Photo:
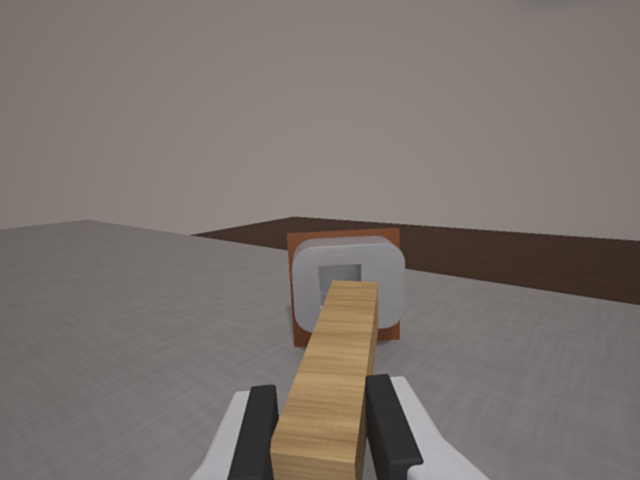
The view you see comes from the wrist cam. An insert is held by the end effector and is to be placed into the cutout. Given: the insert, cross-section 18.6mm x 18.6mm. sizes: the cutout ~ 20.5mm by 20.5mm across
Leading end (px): (355, 301)
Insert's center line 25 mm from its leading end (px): (347, 338)
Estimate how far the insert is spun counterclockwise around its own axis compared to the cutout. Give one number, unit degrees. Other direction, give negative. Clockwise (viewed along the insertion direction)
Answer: +1
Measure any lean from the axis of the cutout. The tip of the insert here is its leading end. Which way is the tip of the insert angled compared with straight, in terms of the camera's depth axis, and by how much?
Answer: Toward the camera, 5°
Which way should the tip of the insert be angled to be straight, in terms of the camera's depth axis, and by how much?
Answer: Away from the camera, 5°
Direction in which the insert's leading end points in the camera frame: [0.18, -0.36, 0.92]
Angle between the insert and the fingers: 18 deg
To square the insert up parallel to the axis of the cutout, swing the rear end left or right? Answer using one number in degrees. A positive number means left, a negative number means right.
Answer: -17
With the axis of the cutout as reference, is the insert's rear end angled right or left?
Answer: Left
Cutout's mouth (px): (340, 285)
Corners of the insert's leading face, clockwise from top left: (332, 280), (378, 281), (378, 321), (335, 319)
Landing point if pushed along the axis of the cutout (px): (348, 280)
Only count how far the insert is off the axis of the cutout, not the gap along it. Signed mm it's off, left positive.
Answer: -4.2 mm
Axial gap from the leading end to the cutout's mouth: 27.6 mm
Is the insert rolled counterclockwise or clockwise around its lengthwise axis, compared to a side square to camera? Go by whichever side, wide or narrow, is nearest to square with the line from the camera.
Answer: Counterclockwise
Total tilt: 18 deg
